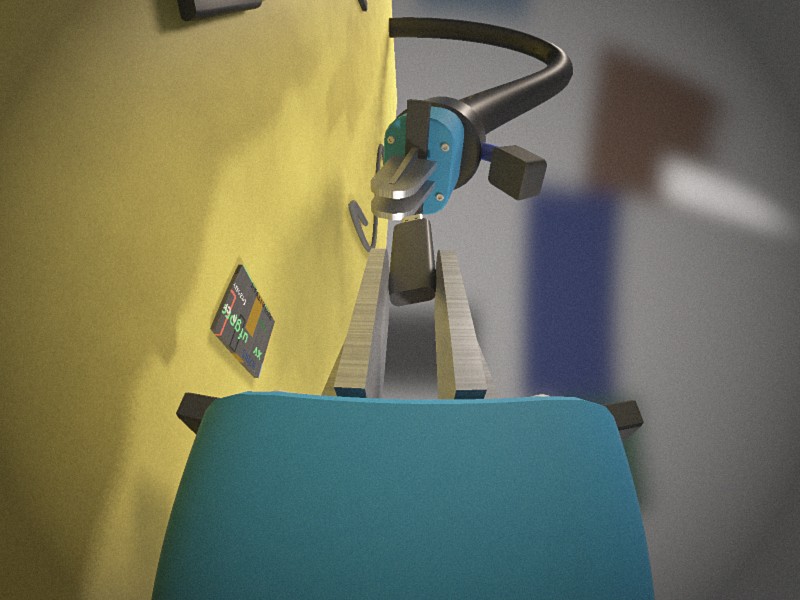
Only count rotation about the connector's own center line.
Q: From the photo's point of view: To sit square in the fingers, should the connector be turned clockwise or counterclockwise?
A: clockwise
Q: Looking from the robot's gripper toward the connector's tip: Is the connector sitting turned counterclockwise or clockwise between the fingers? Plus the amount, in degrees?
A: 15 degrees counterclockwise
